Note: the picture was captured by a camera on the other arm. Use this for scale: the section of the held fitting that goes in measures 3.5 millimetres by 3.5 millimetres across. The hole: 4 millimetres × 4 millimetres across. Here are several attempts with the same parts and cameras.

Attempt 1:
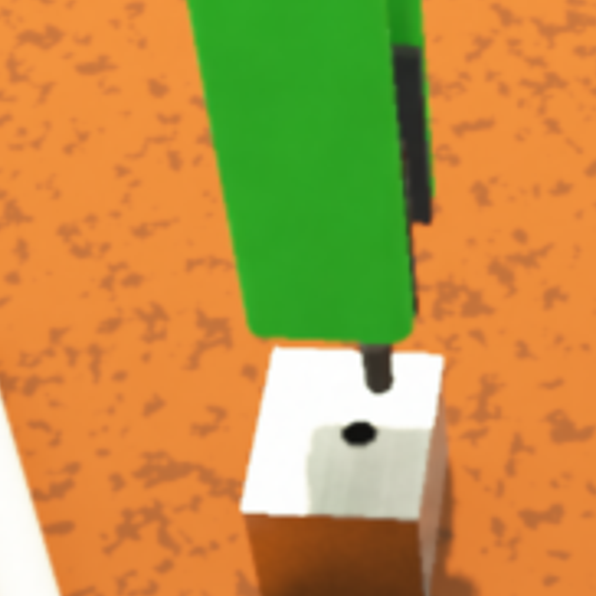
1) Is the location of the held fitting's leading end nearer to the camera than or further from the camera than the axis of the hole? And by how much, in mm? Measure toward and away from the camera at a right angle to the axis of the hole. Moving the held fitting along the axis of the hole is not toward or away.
1.7 mm further
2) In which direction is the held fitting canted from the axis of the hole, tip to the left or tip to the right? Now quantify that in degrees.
0°
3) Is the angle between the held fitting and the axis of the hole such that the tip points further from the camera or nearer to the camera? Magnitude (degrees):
0°
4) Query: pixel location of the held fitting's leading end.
(379, 384)
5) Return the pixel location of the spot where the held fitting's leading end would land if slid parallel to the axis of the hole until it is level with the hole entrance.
(383, 419)

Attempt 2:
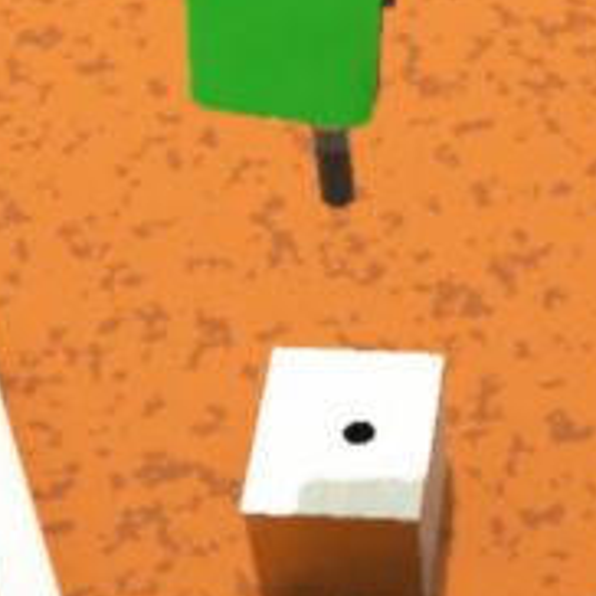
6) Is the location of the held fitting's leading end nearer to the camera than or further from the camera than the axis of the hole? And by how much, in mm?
5.7 mm further
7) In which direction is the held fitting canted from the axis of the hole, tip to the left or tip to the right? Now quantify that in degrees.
0°
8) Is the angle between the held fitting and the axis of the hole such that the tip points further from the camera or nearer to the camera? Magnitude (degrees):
3° nearer
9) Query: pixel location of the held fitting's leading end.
(338, 197)
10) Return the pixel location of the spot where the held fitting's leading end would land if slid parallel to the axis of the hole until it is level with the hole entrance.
(362, 395)
